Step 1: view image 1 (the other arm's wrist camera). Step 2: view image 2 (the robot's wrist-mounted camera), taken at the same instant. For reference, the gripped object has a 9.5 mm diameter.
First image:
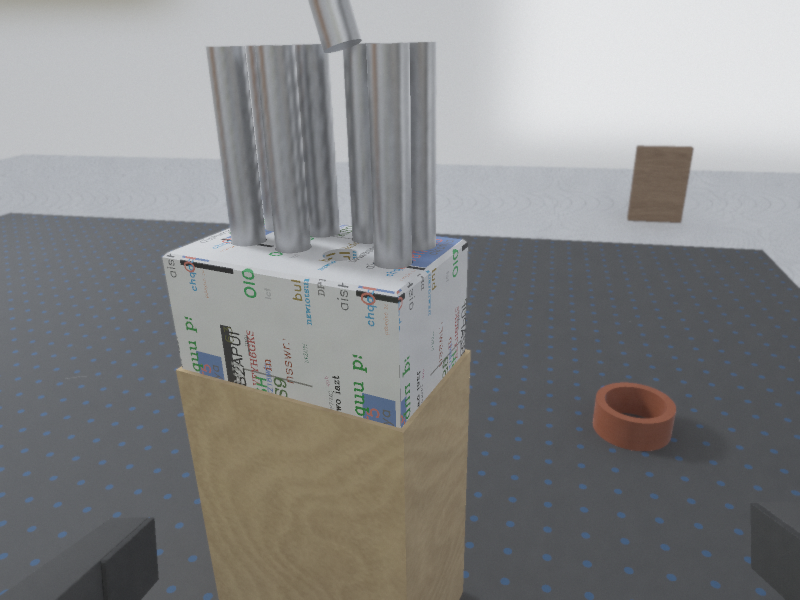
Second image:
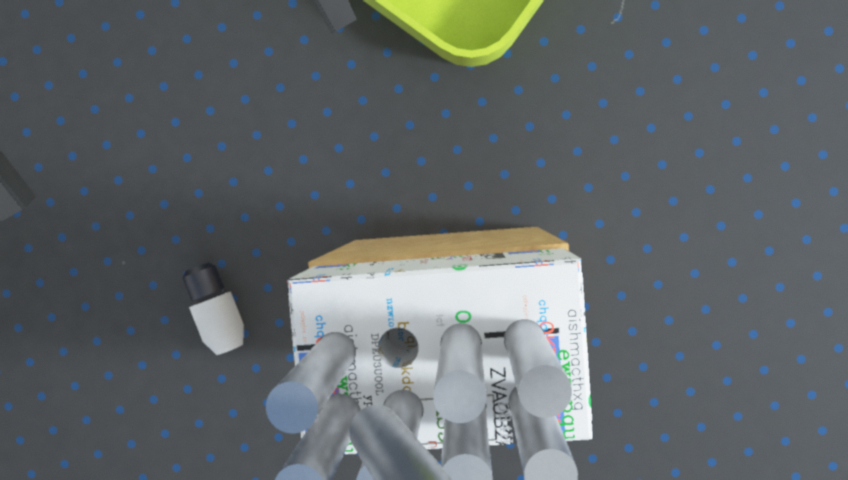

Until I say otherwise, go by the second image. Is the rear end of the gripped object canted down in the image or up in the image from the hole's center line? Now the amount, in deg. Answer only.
0.3 degrees up

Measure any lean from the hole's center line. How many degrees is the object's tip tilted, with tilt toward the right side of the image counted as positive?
-17.9°

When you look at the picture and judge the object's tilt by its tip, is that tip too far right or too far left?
The tip is too far left.

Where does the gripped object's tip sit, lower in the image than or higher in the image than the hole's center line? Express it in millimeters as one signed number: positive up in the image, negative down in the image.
-5.4
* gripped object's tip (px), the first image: (342, 46)
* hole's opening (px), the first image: (341, 254)
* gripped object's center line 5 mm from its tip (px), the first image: (336, 24)
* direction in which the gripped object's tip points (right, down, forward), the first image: [0.29, 0.93, 0.24]
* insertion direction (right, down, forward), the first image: [0.02, 0.92, 0.40]
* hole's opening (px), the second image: (398, 347)
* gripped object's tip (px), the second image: (375, 430)
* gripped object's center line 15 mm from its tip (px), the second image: (393, 456)
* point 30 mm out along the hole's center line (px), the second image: (386, 376)
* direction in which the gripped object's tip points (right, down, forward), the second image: [-0.26, -0.06, 0.96]
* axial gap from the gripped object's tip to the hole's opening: 50.3 mm
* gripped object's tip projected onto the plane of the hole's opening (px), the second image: (397, 369)
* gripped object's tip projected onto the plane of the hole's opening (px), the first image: (353, 248)

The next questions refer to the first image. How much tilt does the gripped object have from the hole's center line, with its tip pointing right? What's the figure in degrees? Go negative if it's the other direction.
+14.5

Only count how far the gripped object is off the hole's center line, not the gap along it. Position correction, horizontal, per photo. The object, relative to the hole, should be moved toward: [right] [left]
Left

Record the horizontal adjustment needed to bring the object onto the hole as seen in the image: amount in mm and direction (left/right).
3.2 mm left

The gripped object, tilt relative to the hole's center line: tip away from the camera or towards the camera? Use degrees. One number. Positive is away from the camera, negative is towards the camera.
-10.6

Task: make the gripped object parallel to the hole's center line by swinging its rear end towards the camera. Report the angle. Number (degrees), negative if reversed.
+10.6
